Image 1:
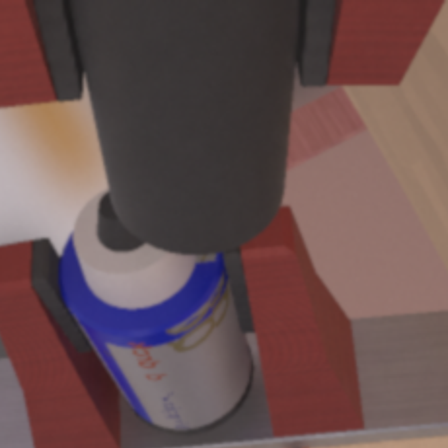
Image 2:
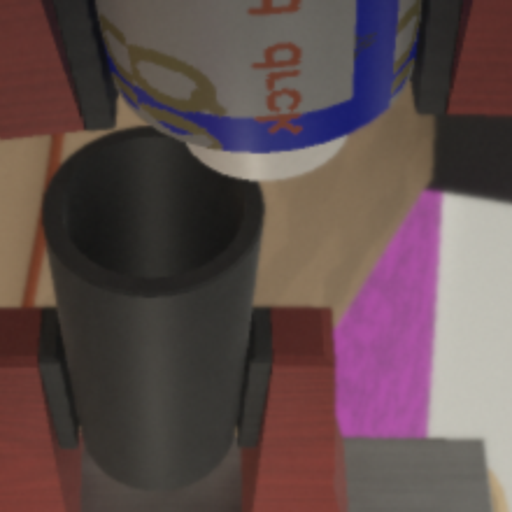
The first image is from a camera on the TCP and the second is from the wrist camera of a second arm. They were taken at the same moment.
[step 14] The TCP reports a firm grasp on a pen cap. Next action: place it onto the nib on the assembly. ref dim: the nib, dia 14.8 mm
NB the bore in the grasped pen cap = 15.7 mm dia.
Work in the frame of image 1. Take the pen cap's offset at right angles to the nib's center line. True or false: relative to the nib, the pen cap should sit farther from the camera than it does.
True

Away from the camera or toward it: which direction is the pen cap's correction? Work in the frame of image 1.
Away from the camera.

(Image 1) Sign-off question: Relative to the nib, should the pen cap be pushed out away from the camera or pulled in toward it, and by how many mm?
Out away from the camera, 3.6 mm

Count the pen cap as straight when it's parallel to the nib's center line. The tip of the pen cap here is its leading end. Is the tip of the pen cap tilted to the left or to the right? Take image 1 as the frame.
The tip is tilted to the left.

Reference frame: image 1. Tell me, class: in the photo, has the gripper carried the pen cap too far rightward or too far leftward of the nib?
It has carried it too far rightward.

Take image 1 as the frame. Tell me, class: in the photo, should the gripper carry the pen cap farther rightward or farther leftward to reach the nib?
It should carry it farther leftward.

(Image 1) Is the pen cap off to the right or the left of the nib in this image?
The right
